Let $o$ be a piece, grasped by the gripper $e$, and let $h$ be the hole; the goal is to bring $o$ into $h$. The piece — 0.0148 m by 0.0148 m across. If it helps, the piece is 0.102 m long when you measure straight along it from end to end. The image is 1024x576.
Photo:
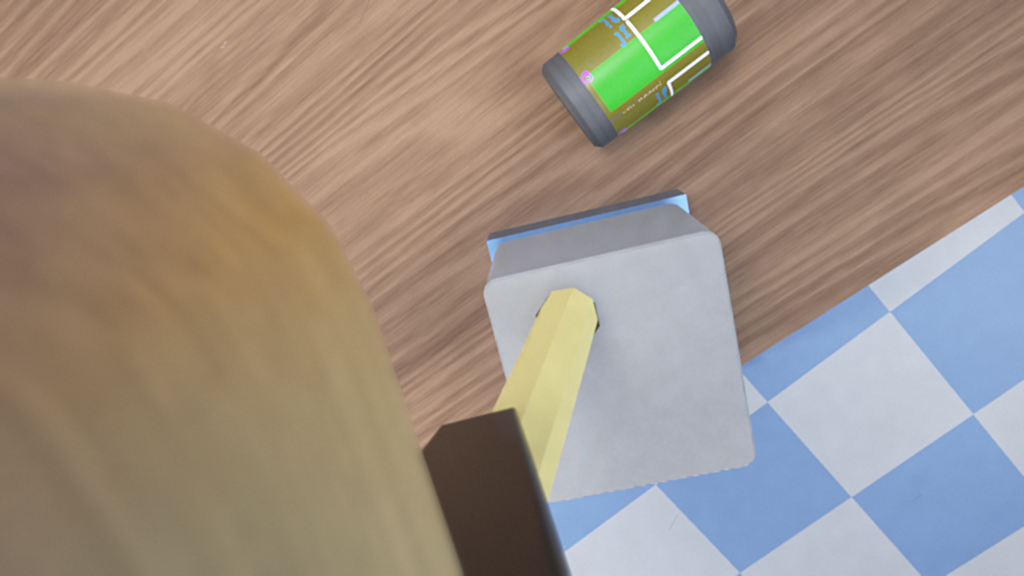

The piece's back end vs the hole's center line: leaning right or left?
left
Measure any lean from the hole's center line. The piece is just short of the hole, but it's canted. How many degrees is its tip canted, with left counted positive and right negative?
-11°
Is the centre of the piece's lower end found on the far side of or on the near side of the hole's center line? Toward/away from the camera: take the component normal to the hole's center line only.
near side
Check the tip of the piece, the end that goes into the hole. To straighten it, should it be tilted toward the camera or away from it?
Away from it
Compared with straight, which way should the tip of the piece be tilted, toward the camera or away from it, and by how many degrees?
Away from the camera, 5°
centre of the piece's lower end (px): (569, 313)
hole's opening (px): (567, 320)
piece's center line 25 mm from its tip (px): (553, 354)
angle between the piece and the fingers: 15°
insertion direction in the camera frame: [0.04, -0.27, 0.96]
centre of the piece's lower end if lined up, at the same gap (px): (567, 322)
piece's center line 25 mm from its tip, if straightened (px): (573, 345)
